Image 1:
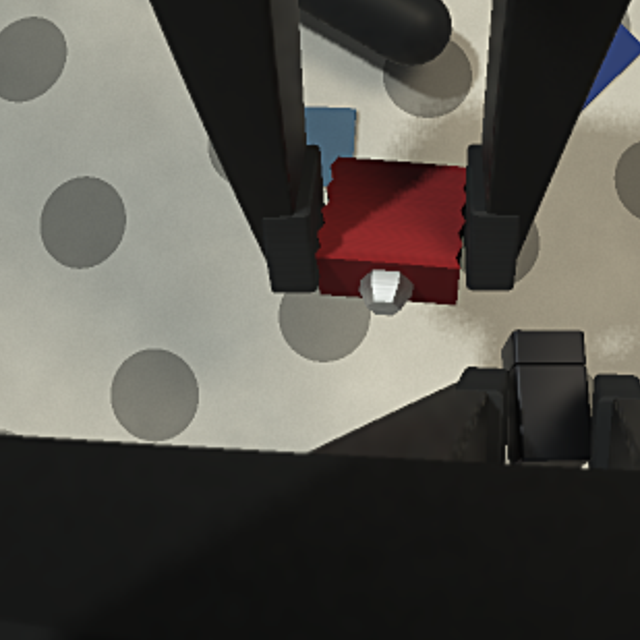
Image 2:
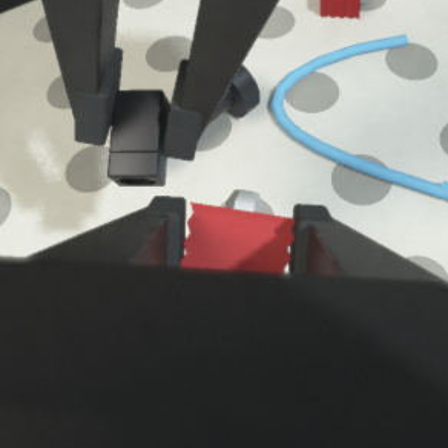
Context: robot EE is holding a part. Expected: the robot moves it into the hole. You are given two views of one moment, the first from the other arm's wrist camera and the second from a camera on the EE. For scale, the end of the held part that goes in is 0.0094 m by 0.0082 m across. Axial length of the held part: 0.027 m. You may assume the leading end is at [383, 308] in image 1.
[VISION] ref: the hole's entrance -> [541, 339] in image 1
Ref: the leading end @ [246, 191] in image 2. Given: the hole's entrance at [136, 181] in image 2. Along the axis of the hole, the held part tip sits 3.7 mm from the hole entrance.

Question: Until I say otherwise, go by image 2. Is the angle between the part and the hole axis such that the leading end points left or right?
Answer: Right

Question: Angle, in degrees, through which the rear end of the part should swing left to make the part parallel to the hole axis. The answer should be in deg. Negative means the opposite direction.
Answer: -7

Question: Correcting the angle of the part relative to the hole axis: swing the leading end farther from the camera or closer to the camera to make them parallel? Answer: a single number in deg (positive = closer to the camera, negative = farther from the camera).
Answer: -7

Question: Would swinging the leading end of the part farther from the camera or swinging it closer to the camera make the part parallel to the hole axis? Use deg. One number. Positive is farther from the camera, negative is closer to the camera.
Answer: +7

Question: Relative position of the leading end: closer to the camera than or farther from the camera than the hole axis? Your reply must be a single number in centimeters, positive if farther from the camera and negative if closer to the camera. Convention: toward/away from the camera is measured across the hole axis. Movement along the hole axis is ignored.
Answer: -1.1

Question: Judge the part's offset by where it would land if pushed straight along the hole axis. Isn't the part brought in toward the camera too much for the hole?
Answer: Yes

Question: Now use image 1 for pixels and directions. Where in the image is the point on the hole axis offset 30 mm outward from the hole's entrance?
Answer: [531, 196]

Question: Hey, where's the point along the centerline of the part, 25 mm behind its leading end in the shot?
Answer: [400, 190]

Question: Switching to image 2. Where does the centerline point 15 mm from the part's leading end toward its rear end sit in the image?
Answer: [237, 251]

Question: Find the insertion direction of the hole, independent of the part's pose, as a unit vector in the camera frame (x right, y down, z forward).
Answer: [0.03, -0.99, 0.11]

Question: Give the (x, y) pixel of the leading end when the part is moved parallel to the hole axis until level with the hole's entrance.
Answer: [247, 176]

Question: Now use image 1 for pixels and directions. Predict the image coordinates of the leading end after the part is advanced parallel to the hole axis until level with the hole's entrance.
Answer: [383, 328]
